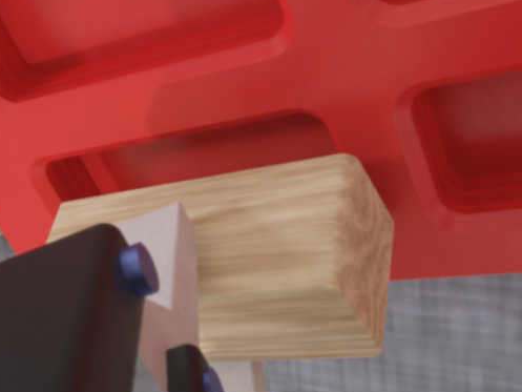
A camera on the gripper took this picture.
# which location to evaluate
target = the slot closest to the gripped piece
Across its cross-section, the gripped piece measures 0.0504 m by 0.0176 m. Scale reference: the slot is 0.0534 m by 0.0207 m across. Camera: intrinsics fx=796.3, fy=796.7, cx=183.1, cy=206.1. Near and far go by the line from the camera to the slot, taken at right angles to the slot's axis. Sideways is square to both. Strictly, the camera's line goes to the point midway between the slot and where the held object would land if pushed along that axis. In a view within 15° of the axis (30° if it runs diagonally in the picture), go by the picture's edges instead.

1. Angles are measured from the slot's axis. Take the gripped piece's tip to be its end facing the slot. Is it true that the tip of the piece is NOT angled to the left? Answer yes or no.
no

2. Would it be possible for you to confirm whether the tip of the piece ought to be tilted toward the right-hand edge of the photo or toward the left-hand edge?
It ought to be tilted toward the right-hand edge.

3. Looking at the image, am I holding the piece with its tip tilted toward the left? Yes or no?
Yes

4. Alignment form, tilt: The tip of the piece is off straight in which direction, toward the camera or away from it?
The tip is off straight by 10° toward the camera.

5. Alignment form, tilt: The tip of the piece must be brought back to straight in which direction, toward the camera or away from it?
The tip must be brought back 10° away from the camera.

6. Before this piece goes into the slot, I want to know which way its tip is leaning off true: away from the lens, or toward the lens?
Toward the lens

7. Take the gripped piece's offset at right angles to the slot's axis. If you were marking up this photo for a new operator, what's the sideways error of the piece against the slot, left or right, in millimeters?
Right, 5.4 mm

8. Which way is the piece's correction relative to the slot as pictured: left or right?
Left

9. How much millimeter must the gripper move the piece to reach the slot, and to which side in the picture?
5.4 mm to the left

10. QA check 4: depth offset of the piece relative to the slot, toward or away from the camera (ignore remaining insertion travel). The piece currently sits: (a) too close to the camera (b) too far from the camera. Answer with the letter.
a

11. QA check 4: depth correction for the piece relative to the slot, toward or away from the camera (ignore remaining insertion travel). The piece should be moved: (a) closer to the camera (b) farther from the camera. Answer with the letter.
b
